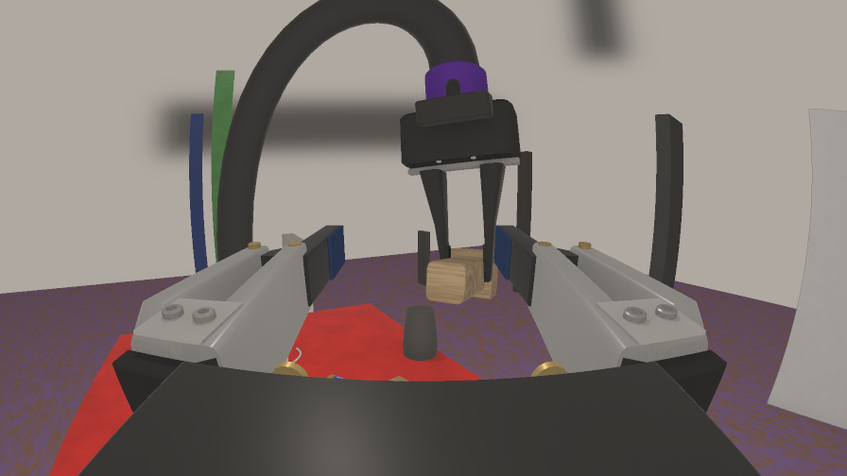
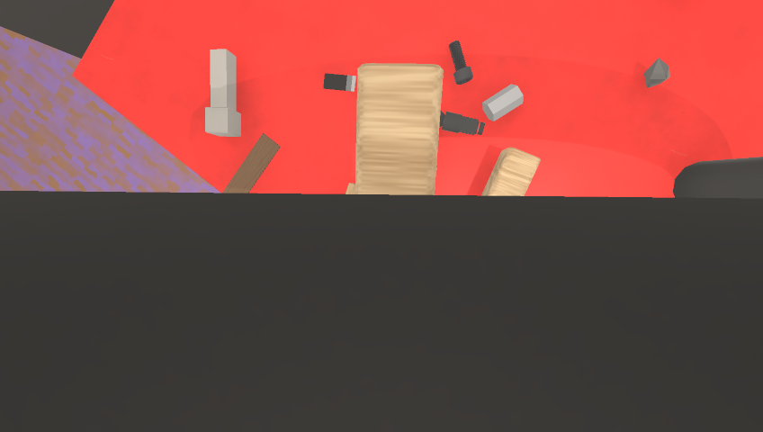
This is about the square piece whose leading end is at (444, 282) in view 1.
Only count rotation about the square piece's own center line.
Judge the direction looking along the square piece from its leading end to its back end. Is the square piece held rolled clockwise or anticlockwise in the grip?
Clockwise

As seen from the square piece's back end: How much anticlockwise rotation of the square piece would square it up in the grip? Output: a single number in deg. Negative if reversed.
-6.0
